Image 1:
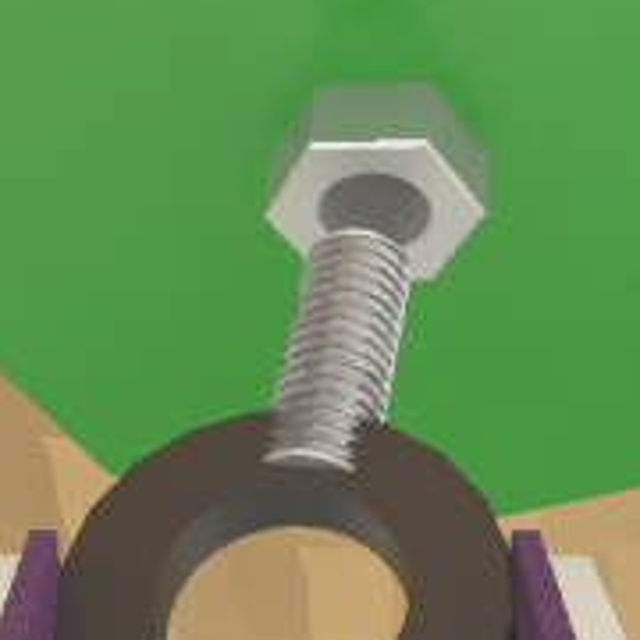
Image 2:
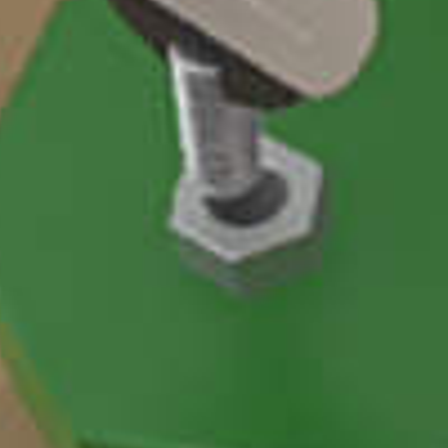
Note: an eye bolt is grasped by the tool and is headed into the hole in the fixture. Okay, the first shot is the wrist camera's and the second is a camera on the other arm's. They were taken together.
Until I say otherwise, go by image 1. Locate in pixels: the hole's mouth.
(373, 217)

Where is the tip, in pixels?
(359, 263)

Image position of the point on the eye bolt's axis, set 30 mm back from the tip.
(300, 539)

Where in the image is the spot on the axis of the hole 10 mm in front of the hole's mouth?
(368, 295)

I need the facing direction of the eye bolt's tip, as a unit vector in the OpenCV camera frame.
[0.19, -0.81, 0.55]

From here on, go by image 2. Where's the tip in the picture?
(224, 166)

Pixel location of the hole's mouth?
(246, 192)

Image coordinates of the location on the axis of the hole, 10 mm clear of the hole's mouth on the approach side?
(235, 142)

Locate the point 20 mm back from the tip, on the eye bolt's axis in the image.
(214, 66)

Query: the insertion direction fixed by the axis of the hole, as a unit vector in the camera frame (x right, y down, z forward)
[0.03, 0.64, 0.77]

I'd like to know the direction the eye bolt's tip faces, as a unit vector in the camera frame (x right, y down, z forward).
[-0.05, 0.59, 0.81]

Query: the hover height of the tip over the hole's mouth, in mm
8.9 mm

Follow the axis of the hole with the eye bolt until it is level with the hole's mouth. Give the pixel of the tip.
(234, 210)

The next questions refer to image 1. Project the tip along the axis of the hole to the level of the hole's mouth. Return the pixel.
(364, 193)

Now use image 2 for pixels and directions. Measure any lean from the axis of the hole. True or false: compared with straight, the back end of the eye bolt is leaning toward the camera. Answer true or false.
true

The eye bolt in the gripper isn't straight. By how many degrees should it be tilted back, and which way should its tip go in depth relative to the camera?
5°, tip toward the camera

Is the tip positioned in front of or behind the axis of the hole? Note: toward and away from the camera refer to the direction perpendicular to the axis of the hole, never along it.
In front

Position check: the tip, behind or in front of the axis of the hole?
In front

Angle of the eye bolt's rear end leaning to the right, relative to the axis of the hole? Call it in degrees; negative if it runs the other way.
+4
